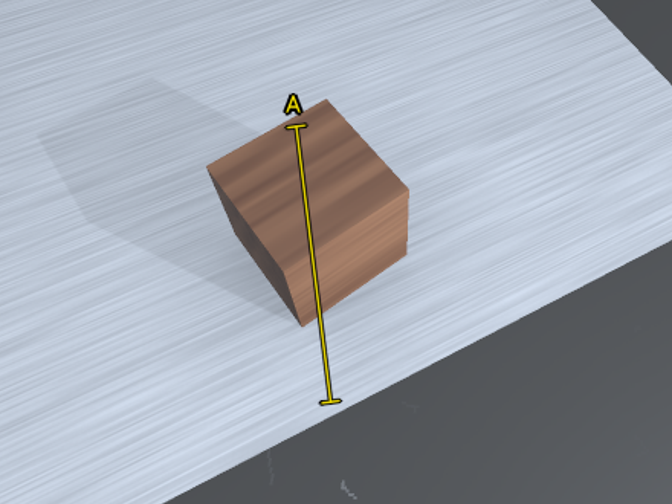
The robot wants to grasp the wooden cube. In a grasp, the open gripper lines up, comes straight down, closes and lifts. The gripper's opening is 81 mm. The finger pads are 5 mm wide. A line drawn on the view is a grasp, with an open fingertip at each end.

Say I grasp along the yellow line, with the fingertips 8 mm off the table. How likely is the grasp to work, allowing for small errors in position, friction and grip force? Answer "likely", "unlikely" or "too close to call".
likely
